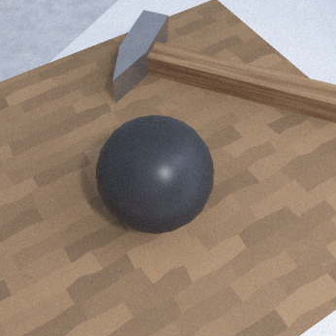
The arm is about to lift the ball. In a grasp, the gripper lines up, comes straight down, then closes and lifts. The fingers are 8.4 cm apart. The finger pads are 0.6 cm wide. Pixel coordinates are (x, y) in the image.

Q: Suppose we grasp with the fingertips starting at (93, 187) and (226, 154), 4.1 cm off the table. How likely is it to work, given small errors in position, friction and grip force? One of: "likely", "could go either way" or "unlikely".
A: likely
